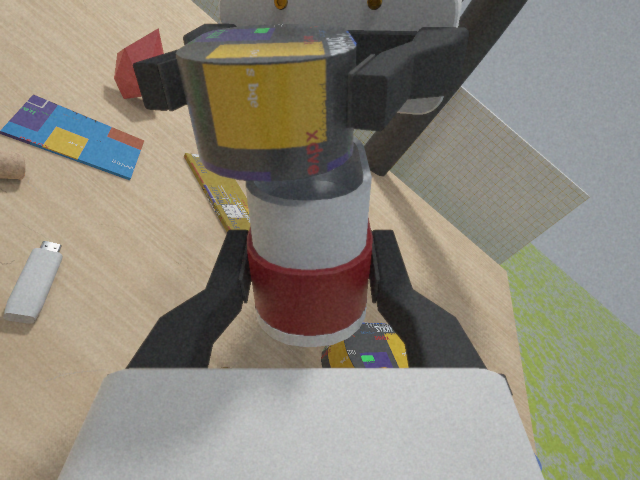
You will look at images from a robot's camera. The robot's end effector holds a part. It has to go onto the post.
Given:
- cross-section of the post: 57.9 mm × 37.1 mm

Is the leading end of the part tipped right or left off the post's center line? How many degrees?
1.3° right
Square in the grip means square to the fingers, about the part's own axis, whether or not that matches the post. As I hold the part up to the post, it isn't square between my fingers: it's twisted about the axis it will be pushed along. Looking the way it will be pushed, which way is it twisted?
Counterclockwise
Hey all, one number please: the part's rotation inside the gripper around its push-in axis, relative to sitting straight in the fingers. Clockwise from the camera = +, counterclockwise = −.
-20.9°
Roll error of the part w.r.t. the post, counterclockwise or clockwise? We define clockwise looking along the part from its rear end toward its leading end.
counterclockwise
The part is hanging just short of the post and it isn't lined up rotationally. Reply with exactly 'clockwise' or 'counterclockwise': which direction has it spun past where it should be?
counterclockwise
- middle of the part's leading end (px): (280, 134)
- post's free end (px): (309, 160)
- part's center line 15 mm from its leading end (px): (275, 81)
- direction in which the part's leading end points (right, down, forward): [0.02, 0.81, 0.59]
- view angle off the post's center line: 66.2°
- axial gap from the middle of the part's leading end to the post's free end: 9 mm
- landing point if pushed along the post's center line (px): (281, 162)
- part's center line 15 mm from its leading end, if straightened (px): (276, 81)
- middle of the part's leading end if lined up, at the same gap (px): (309, 132)
